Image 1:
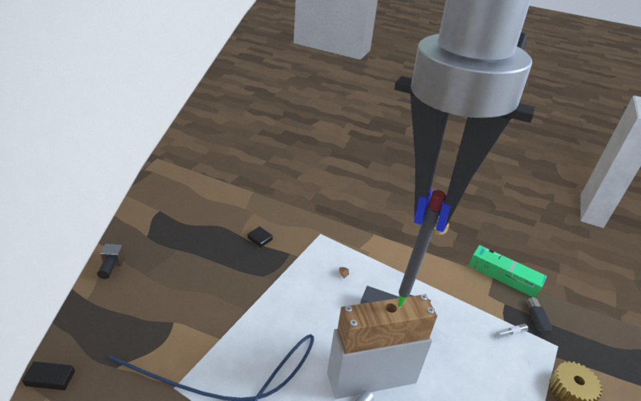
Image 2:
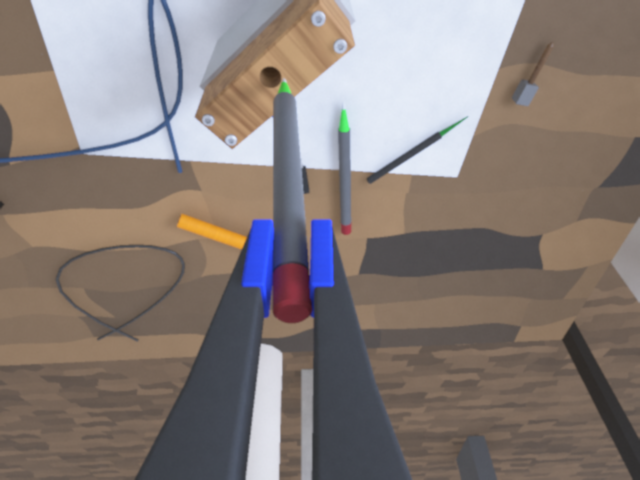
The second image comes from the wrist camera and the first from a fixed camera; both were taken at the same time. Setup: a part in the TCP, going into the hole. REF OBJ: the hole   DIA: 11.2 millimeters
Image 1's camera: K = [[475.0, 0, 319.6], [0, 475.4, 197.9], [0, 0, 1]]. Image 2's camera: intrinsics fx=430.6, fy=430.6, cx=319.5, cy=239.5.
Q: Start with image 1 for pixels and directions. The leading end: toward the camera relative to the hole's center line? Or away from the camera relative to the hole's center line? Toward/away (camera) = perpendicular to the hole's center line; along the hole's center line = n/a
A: Toward
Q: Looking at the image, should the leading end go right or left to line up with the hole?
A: Left
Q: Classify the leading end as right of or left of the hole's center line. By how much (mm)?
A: 6.7 mm right
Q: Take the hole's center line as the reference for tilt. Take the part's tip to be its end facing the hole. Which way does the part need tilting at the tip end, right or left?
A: Right
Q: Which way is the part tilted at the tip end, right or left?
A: Left
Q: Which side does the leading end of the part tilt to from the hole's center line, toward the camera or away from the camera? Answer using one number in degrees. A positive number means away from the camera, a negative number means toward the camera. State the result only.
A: 1.1
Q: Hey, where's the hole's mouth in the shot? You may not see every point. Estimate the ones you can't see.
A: (391, 307)
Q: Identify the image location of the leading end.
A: (398, 309)
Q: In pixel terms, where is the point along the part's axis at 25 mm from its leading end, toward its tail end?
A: (404, 292)
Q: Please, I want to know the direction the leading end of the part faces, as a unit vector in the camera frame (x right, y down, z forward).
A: [-0.11, 0.76, 0.64]
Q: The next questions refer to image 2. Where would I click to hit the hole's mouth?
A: (270, 77)
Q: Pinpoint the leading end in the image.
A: (283, 79)
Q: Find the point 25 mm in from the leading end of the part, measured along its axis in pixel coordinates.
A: (284, 102)
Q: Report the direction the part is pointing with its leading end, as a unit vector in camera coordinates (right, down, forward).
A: [-0.08, -0.70, 0.71]
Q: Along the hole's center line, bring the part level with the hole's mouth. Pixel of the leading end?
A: (284, 77)
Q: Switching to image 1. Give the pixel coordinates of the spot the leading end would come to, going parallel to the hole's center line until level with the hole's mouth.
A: (397, 310)
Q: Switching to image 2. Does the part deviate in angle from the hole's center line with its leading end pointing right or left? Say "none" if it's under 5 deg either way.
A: none
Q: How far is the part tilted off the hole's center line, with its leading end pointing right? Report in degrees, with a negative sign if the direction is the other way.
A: -2.6
